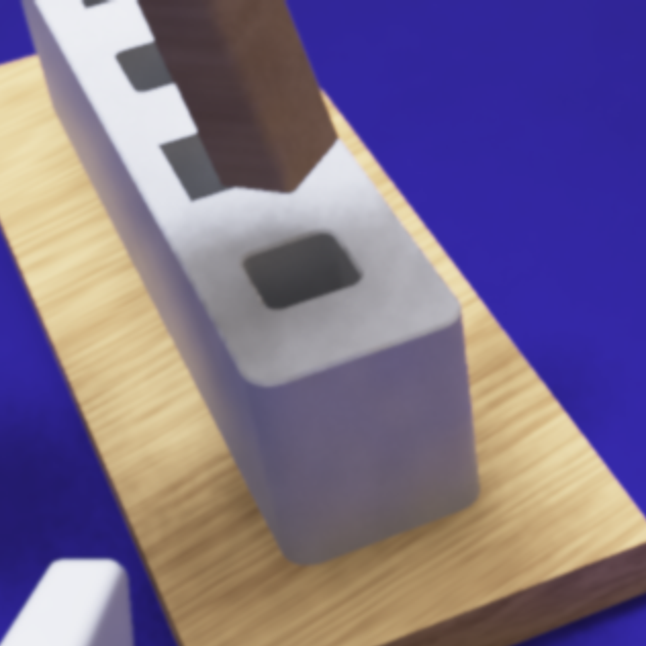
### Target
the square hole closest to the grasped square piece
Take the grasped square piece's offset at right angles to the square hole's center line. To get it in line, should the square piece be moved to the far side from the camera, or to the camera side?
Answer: To the camera side, 5 mm.
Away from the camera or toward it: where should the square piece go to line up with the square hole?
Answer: Toward it
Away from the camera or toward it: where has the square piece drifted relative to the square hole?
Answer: Away from it
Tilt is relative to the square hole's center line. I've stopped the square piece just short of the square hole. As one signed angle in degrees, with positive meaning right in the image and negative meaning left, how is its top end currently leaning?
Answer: -11°
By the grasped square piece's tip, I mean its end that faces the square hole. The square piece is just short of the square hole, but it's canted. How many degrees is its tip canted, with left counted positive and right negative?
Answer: -11°
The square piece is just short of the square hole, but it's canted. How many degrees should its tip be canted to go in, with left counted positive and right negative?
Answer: +11°
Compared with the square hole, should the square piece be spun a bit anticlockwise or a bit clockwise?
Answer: clockwise
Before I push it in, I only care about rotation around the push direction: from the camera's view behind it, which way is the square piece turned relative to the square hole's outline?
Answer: Counterclockwise
